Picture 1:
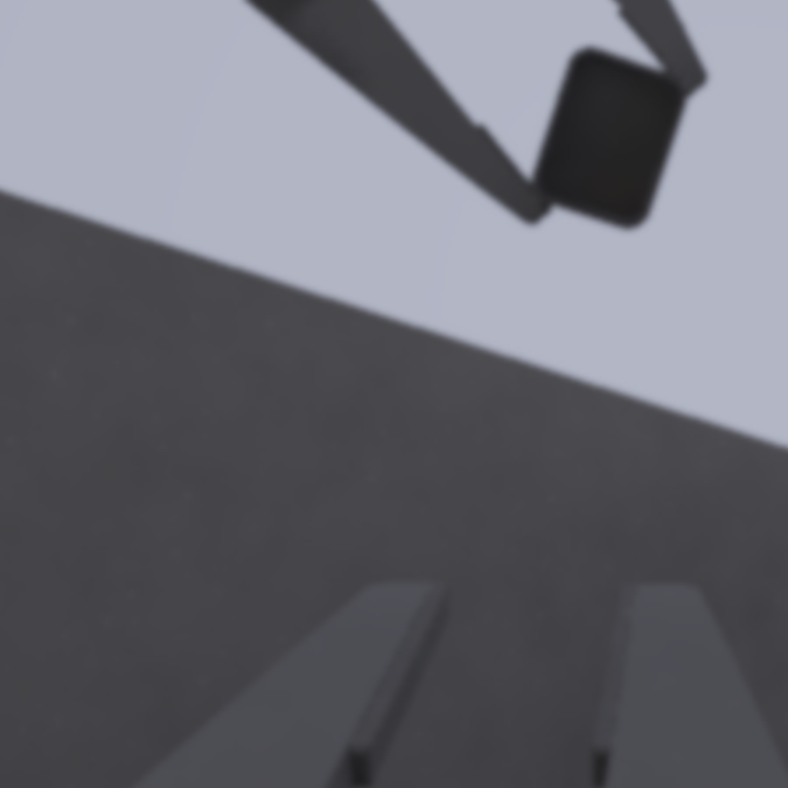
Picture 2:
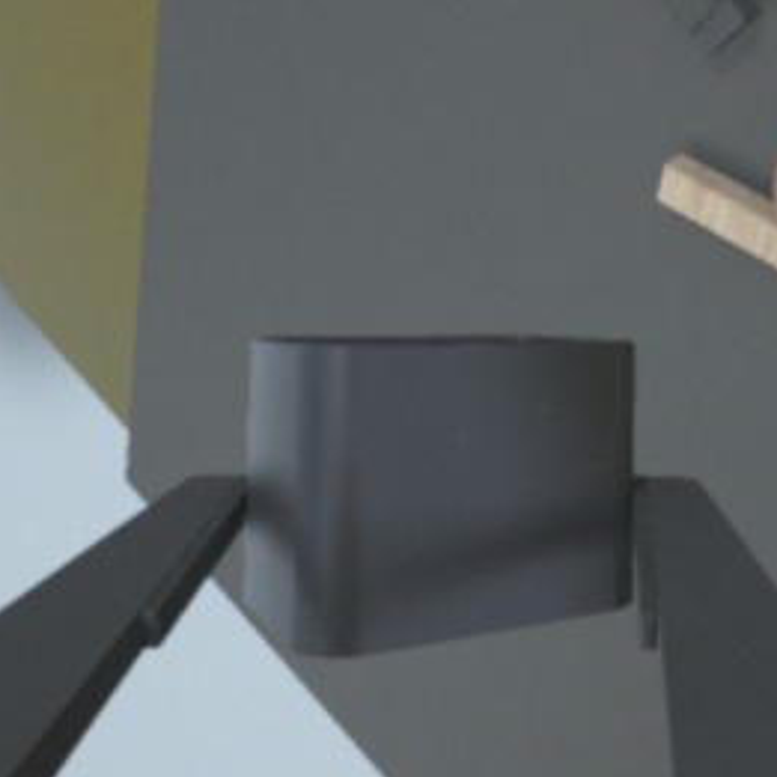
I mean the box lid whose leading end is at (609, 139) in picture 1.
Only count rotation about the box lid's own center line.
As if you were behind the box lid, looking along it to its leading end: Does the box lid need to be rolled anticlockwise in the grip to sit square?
yes

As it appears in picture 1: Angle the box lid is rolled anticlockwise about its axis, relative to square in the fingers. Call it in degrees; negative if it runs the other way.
32

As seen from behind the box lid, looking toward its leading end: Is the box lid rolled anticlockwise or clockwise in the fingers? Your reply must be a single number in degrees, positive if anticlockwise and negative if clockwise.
-32
